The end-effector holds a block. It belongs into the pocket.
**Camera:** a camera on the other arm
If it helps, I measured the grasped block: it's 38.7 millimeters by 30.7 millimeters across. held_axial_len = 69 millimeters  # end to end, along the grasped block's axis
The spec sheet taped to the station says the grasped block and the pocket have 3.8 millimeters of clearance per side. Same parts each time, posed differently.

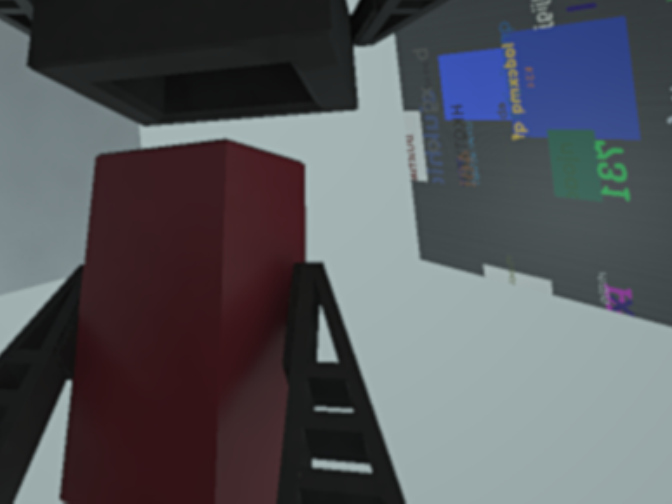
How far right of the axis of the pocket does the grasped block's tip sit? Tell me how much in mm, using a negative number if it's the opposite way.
-4
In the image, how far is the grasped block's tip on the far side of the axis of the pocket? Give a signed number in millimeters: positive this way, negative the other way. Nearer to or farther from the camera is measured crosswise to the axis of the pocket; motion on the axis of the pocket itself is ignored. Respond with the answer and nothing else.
-9
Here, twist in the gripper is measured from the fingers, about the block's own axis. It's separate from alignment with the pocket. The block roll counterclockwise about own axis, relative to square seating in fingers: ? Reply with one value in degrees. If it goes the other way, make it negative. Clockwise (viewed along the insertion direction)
20

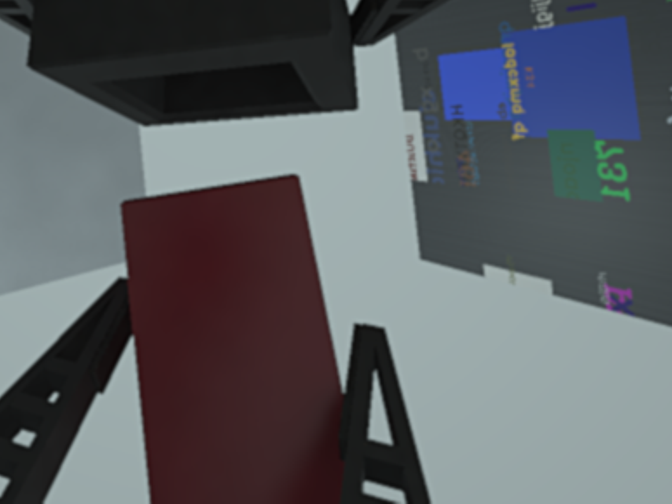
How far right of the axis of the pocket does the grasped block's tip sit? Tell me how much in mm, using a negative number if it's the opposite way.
-1
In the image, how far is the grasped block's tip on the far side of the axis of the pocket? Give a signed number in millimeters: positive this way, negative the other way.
-4
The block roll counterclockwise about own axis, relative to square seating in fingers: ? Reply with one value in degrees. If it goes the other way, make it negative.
-20

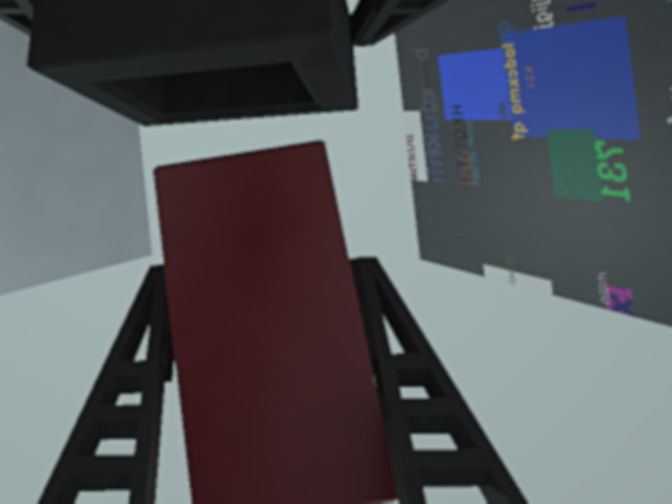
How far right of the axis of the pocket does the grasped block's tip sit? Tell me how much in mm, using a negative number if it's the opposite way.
6
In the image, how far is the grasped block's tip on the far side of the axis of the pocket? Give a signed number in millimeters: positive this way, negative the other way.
-2
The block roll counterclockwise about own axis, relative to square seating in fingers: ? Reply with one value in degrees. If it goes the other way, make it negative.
-1

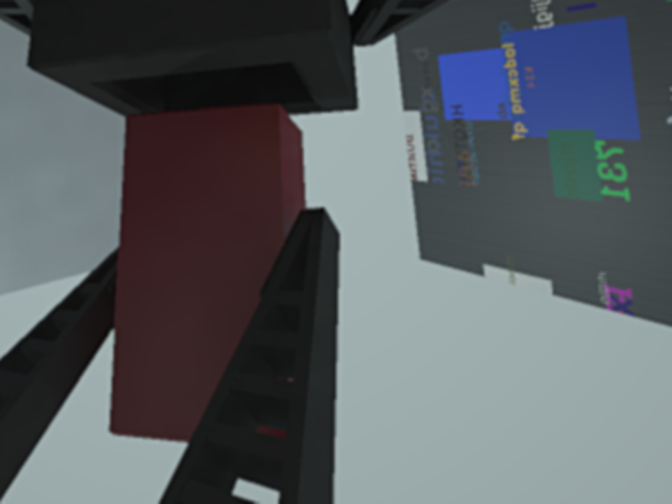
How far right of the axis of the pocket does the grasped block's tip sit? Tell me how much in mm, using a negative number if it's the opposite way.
1
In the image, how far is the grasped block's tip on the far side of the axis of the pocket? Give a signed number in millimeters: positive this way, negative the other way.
3
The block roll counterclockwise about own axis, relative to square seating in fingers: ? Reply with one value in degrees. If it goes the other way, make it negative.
-24

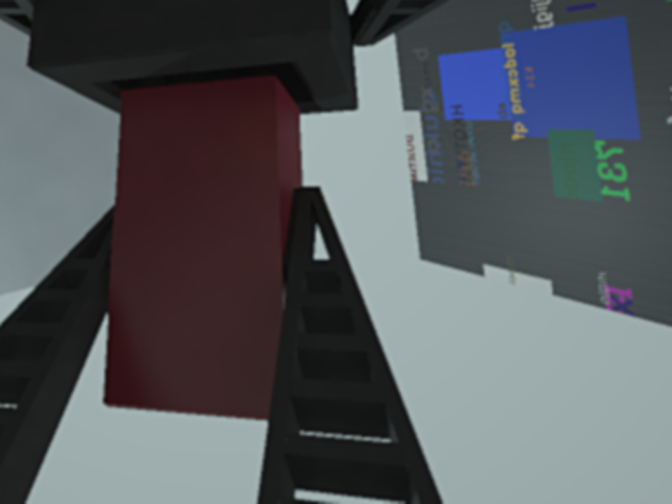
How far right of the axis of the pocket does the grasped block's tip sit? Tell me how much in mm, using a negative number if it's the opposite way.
0
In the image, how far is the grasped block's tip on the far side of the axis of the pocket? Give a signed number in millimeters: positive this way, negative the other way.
0
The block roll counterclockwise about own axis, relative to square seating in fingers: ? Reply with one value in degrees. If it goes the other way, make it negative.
0

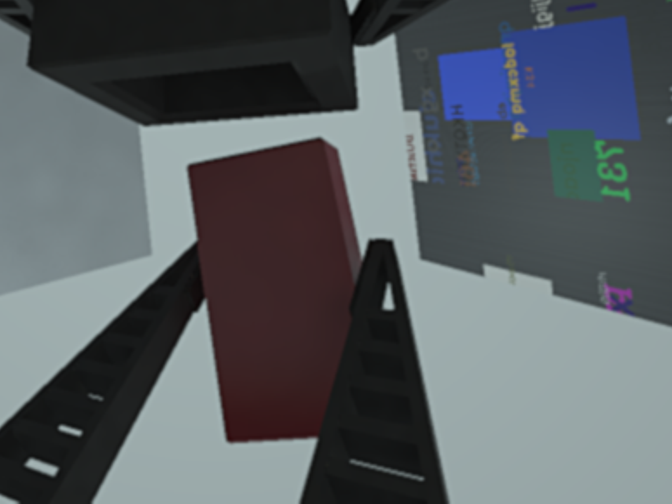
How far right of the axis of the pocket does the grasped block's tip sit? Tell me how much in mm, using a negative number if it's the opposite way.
14
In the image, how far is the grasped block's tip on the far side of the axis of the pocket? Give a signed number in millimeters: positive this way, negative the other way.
24
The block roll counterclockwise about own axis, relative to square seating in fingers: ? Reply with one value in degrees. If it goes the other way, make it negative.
-13

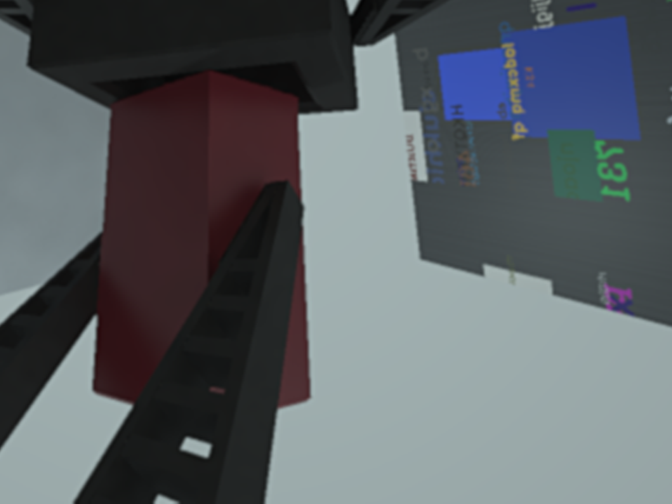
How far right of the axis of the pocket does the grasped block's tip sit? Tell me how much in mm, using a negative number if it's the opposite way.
-4
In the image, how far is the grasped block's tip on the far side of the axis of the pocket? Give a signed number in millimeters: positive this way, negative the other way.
0
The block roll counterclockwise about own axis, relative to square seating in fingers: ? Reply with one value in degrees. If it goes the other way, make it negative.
3

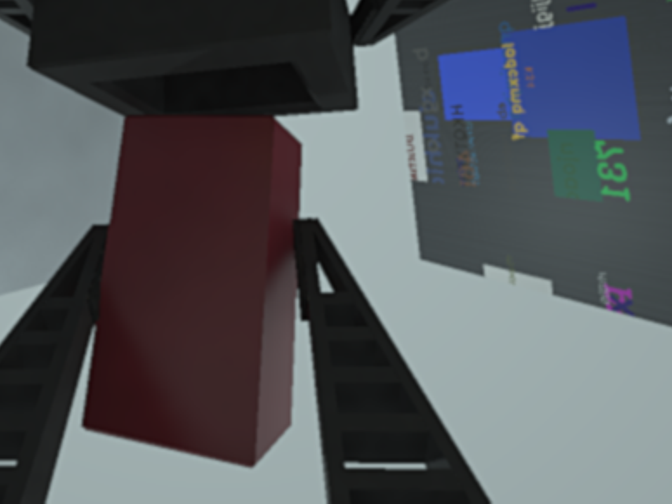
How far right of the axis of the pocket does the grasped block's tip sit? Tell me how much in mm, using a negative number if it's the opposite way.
1
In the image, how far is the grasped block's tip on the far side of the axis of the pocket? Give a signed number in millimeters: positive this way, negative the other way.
3
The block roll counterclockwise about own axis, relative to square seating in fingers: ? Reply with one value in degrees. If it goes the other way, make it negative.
14
